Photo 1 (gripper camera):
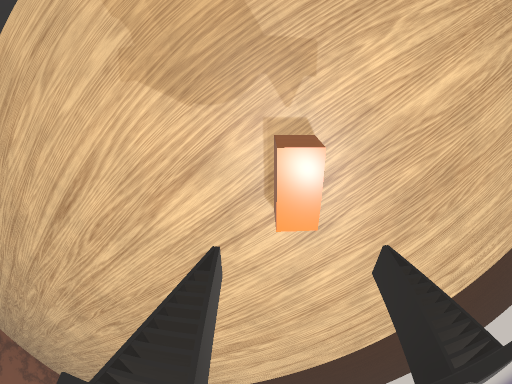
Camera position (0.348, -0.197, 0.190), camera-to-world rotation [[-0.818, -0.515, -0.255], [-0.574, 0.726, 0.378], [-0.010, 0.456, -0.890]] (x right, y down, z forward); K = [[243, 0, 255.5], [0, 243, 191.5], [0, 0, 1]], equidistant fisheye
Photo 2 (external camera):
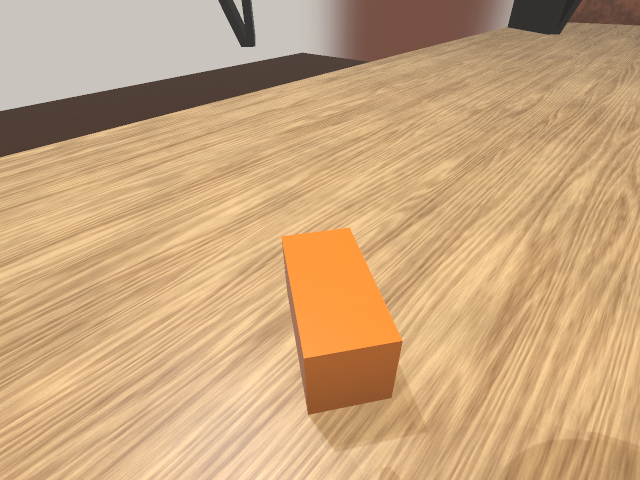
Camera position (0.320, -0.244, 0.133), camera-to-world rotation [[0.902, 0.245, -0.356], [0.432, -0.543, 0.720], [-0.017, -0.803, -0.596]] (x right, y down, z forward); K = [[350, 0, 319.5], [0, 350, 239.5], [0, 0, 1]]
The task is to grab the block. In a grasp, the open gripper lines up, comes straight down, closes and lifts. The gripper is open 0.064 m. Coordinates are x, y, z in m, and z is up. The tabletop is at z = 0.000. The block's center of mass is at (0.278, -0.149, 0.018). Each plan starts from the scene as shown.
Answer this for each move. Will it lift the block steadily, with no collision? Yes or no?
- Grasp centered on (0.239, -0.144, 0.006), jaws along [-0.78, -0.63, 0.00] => No
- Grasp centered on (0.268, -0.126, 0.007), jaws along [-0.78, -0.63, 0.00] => Yes
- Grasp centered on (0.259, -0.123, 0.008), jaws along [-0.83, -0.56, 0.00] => Yes
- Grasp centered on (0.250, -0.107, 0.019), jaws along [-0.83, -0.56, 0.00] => No
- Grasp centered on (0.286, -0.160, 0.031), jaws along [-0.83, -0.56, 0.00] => Yes
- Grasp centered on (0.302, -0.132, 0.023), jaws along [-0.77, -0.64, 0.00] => No
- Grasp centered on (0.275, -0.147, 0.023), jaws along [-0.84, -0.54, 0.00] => Yes
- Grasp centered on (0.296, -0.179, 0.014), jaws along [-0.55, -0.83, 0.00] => No
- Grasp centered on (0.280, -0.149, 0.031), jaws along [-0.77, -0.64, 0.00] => Yes
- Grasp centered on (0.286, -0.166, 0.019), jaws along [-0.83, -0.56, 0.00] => Yes
